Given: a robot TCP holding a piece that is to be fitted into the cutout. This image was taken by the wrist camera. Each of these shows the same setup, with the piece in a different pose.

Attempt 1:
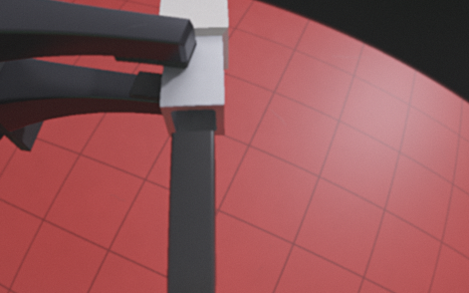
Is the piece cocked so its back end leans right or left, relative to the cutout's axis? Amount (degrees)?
0°
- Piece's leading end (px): [194, 141]
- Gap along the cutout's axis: 0.005 m

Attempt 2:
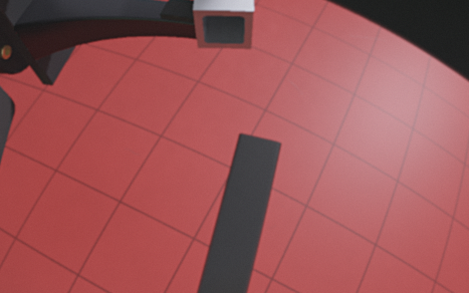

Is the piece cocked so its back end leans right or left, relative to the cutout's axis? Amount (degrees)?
Left, 11°
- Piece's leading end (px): [258, 147]
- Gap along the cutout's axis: 0.028 m
